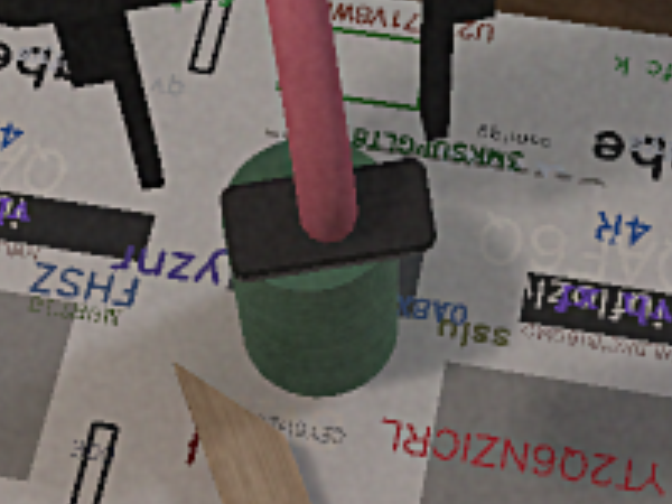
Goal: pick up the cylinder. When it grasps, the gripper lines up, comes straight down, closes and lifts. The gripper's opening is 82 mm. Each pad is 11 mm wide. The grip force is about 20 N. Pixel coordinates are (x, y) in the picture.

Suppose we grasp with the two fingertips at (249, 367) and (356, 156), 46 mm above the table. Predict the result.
It's held firmly, and lifts cleanly.
